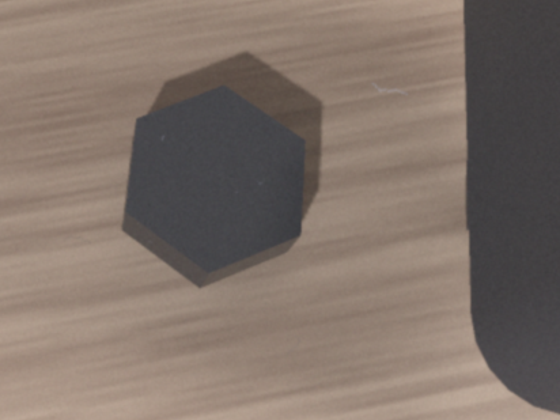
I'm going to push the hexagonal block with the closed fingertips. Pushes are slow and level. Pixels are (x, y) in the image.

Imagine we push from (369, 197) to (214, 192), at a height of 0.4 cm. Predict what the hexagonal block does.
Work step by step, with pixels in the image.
In the image, it goes mostly left.
The center of mass is at (212, 185). Projected to the push's height, it's at (210, 189).
The push's line passes through the center of mass.
Pushing left, through the center of mass, slides it with almost no turn.
Answer: It slides along with almost no turn.
